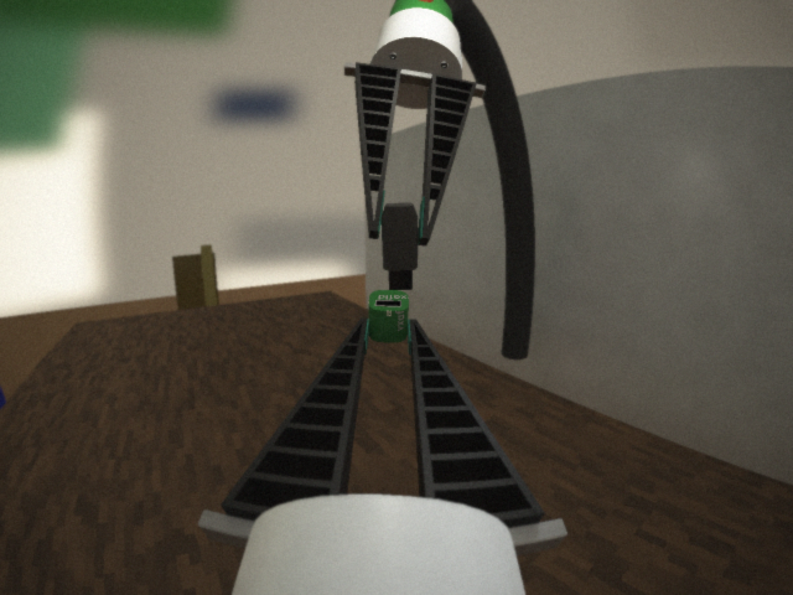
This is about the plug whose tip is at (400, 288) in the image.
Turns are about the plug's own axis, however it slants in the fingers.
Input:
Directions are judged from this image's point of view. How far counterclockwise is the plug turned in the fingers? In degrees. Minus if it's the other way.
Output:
-1
